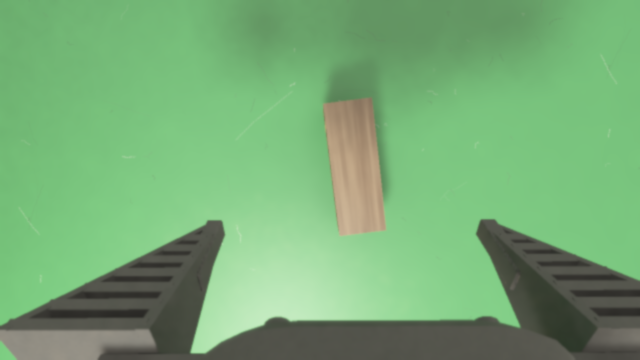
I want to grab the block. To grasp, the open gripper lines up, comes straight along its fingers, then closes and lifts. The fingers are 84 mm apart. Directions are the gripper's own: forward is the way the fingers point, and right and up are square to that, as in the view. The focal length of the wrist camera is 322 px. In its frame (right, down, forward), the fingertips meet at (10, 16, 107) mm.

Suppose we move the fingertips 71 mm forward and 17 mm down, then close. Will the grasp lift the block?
Yes

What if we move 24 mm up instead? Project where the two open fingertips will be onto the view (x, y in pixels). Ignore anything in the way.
(211, 162) and (497, 161)

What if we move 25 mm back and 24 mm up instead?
(179, 217) and (549, 215)

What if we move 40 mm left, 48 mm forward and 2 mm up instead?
(163, 156) and (347, 155)

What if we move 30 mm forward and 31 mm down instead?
(251, 237) and (433, 236)
